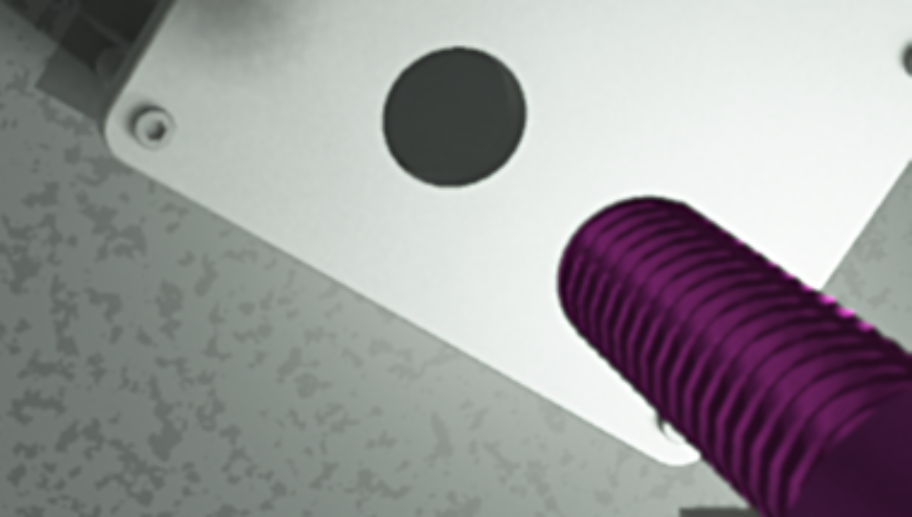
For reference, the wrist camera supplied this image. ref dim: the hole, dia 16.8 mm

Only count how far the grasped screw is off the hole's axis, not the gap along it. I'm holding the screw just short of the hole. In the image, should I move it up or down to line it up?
up
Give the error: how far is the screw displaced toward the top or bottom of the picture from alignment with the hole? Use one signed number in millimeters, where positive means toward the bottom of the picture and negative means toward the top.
+4.7 mm
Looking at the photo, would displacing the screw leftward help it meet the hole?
Yes
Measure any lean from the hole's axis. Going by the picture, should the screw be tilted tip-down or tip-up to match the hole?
tip-down
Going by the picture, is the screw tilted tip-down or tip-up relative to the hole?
tip-up
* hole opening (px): (454, 117)
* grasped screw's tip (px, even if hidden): (638, 274)
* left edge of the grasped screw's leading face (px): (557, 274)
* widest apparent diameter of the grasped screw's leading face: 166 px
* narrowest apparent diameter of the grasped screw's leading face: 147 px
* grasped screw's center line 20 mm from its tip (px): (746, 363)
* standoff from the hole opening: 42.9 mm
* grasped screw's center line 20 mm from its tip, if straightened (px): (746, 353)
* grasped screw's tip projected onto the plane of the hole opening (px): (479, 158)
